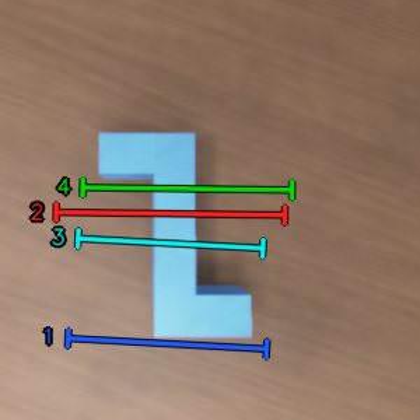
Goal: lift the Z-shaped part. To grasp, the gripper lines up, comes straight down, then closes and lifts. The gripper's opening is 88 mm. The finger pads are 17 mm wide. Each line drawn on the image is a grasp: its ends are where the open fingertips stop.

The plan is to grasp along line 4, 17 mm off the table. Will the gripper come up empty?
No
